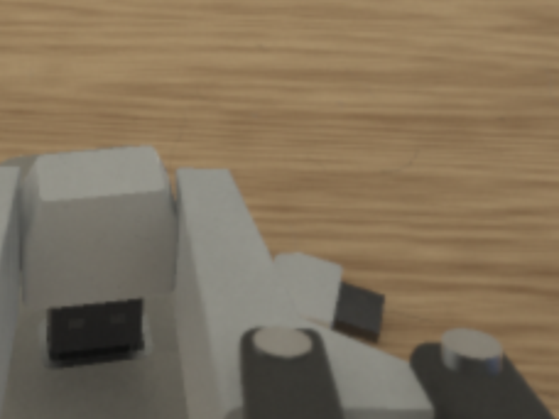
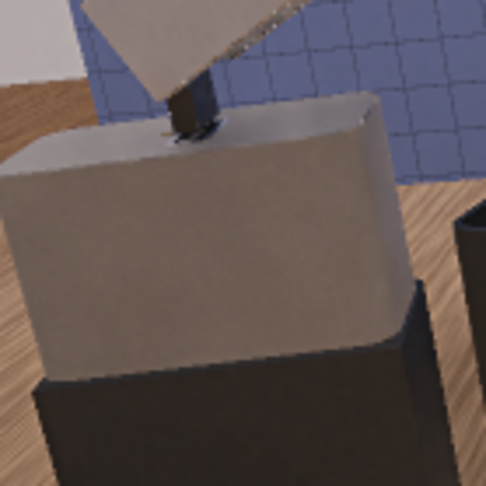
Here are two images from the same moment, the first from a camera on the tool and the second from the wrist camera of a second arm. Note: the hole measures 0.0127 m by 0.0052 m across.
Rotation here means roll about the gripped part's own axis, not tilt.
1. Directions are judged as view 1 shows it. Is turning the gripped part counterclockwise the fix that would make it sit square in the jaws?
no

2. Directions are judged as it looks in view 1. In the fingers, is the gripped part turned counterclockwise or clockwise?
counterclockwise
